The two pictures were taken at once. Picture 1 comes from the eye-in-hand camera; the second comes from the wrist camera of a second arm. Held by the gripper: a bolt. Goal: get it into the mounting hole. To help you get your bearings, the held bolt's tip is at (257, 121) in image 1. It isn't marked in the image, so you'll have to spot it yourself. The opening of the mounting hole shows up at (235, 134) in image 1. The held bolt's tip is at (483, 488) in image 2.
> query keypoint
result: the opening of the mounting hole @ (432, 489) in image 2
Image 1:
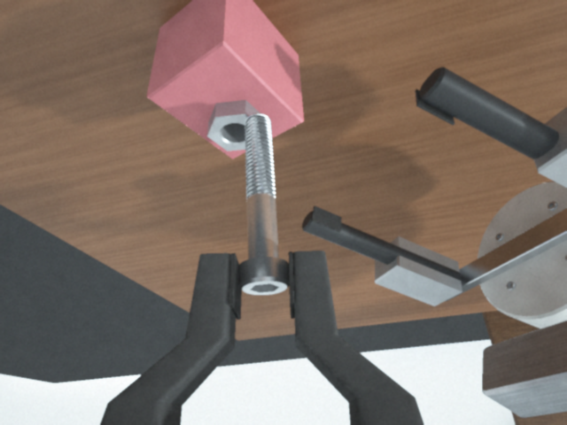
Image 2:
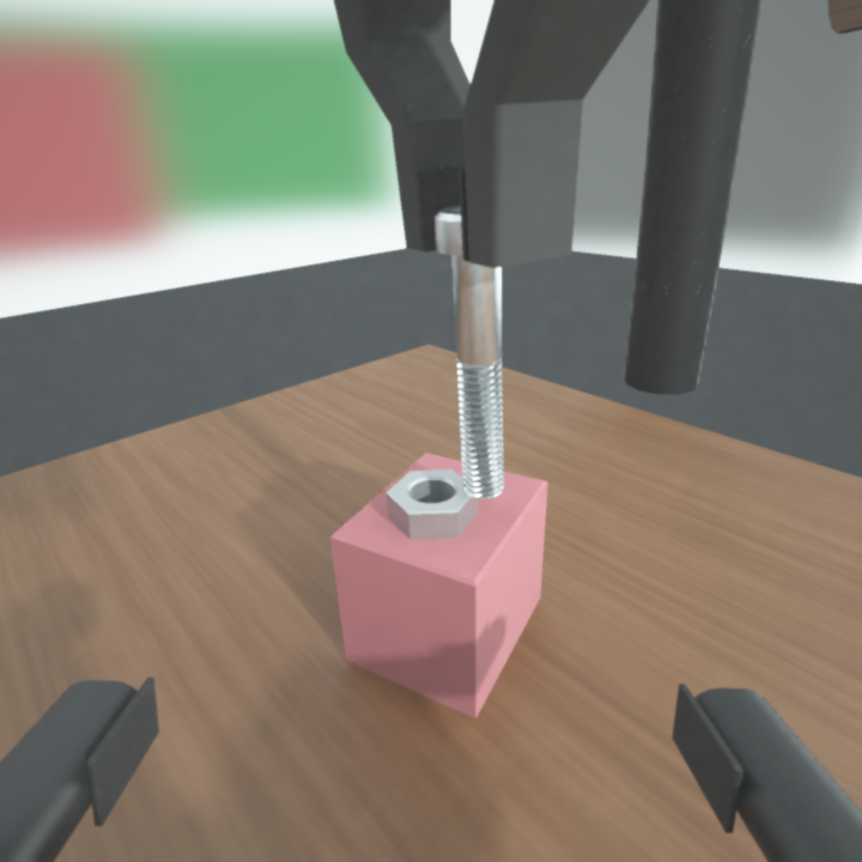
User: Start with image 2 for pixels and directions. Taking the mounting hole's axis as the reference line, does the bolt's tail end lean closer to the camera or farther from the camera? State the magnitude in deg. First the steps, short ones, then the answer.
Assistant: Tip at (483, 488)
50 mm back along its center line: (477, 284)
If it were straight, that would be at (485, 281)
The difference has a component of 2.4 px closer to the camera
At about 1.06 px/mm, that's 2.4 / 1.06 = 2.3 mm
Its tail end leans asin(2.3 / 50) = 3° that way, so its tip points farther from the camera
Final answer: 3 degrees closer

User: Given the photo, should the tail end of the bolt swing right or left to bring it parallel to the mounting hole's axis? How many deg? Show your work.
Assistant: Tip at (483, 488)
50 mm back along its center line: (477, 284)
If it were straight, that would be at (485, 281)
The difference has a component of 8.6 px left
At about 4.91 px/mm, that's 8.6 / 4.91 = 1.8 mm
Its tail end leans asin(1.8 / 50) = 2° that way, so its tip points right
Final answer: 2 degrees right

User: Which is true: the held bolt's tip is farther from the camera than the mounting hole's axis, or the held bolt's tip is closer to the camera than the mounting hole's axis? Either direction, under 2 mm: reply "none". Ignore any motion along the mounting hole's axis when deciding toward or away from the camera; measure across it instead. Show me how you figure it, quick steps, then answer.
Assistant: Image 2: tip at (483, 488), mounting hole at (432, 489)
Image 1: tip at (257, 121), mounting hole at (235, 134)
Let g be the gap along the axis, d the offset away from image 2's camera, and s the offset to the right in image 2
s ≈ 12.7 mm
In image 2 it looks -0.2 mm out along the axis: 0.85 g + 0.53 d - 0.03 s = -0.2
In image 1 it looks 8.1 mm across the axis (right is positive): -0.94 d + 0.34 s = 8.1
Solving: g = 2.7 mm, d = -4.0 mm
Final answer: closer

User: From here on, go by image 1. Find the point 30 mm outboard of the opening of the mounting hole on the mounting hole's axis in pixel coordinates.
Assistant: (233, 197)

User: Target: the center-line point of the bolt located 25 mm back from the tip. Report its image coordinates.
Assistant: (260, 177)

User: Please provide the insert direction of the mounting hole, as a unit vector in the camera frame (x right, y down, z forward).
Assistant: [-0.04, -0.86, 0.51]

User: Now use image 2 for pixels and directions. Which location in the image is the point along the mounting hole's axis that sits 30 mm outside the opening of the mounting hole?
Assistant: (428, 378)

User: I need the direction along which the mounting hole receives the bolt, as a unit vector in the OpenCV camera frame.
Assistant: [0.04, 0.90, 0.43]

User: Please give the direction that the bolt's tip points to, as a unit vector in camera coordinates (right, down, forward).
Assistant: [0.07, 0.88, 0.47]

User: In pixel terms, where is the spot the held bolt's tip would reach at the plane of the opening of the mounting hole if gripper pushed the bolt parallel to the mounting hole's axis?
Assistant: (483, 497)

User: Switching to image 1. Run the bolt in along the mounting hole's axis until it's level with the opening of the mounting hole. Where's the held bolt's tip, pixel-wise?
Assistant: (257, 116)

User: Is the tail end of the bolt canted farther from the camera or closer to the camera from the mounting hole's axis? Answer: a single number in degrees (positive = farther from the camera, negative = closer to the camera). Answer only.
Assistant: 3

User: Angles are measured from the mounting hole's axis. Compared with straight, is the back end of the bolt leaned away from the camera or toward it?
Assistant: Away from the camera
